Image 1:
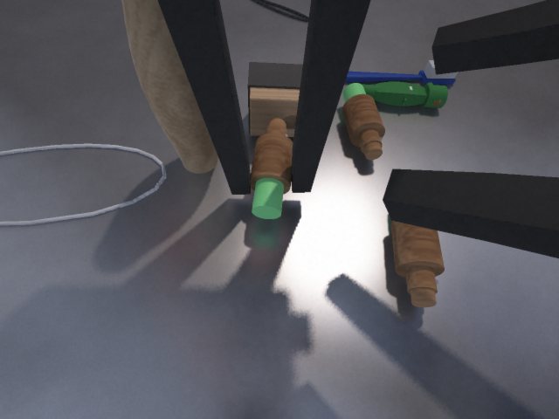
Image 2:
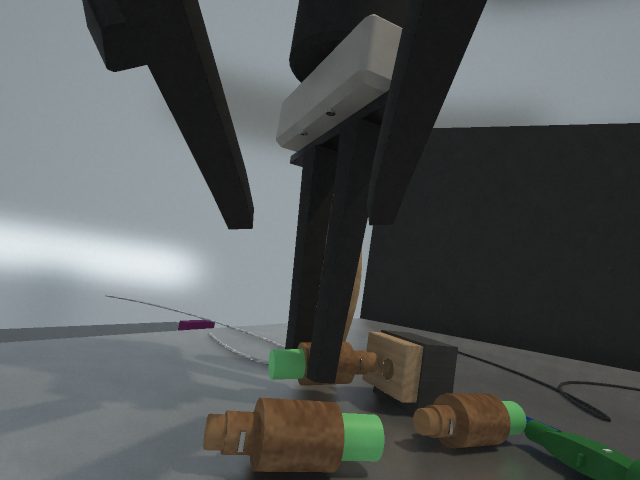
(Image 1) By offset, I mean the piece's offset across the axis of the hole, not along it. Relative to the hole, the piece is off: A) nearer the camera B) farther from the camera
A
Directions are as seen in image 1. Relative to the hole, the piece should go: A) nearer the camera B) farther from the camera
B
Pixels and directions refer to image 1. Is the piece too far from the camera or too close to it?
Too close to the camera, by 2.4 mm.
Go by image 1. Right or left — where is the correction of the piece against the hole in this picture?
Right
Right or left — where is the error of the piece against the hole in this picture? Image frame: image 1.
Left
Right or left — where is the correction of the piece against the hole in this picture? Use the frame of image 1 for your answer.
Right
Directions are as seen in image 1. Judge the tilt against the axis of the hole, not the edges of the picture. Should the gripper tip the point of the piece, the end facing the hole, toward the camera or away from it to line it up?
Away from it
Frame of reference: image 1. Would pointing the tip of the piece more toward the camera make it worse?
Yes
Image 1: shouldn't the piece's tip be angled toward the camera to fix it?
no
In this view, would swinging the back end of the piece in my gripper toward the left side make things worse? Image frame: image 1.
Yes
